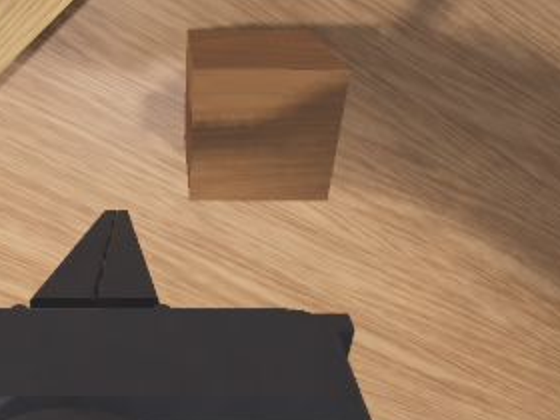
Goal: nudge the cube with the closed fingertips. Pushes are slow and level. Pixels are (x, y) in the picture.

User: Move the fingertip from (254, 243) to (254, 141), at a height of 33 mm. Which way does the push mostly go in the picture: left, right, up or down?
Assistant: up

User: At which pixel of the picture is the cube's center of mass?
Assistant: (252, 109)

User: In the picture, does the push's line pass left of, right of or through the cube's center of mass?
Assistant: Through it

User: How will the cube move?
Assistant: It slides along with almost no turn.
